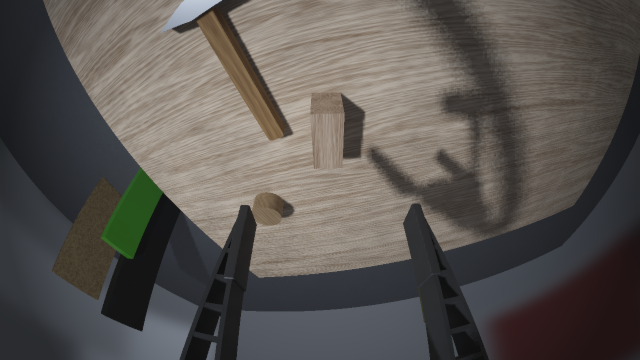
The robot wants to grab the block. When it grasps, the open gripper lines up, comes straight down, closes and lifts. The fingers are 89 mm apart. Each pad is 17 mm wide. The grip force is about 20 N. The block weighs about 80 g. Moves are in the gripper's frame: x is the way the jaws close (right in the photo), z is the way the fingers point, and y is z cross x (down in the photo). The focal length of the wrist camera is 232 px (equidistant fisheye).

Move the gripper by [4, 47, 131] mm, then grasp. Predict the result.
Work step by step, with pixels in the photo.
Open fingertips: [289, 143] and [369, 143]
Their height above the table: 50 mm
Way in: clear.
The fingers overlap it by 3 mm from their tips.
Width at the pads: 33 mm
Once gripped, the pads press on it head-on.
Weight: about 80 g
Center of mass: [327, 130], 2 mm horizontally from the middle of where it's gripped
The pads can hold that.
Answer: It's held firmly, and lifts cleanly.

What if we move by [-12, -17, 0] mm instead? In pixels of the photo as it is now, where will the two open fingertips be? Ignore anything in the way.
[225, 195] and [394, 195]

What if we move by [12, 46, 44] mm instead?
[288, 205] and [393, 203]

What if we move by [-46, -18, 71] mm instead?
[211, 125] and [325, 120]

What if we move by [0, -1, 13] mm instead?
[257, 197] and [402, 196]

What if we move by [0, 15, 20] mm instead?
[263, 204] and [393, 203]

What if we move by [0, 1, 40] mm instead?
[264, 169] and [392, 168]

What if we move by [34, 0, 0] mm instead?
[313, 216] and [455, 211]

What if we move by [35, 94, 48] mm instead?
[317, 231] and [402, 229]
